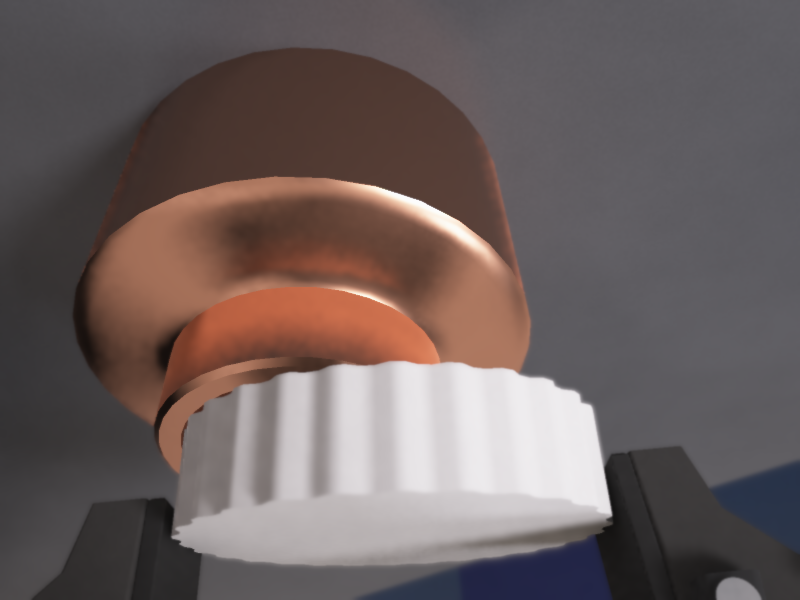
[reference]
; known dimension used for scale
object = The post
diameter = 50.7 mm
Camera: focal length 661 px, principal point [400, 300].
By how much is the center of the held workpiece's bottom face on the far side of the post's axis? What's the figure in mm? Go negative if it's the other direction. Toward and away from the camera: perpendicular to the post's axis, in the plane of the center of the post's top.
-22.4
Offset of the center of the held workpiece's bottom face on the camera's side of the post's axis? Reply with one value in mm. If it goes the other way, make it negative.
+22.4
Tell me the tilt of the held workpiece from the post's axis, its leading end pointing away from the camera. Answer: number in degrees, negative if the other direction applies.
-14
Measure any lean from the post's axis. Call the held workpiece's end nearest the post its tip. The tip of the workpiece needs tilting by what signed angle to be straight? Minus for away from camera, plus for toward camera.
-14°
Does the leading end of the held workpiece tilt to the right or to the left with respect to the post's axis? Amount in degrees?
left, 1 degree
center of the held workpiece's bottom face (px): [391, 440]
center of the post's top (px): [303, 450]
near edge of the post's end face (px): [298, 366]
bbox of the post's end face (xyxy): [159, 367, 442, 511]
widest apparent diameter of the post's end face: 283 px
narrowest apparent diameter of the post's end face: 144 px
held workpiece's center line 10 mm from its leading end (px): [393, 513]
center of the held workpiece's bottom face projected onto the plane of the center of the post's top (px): [388, 374]
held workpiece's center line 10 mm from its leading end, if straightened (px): [393, 507]
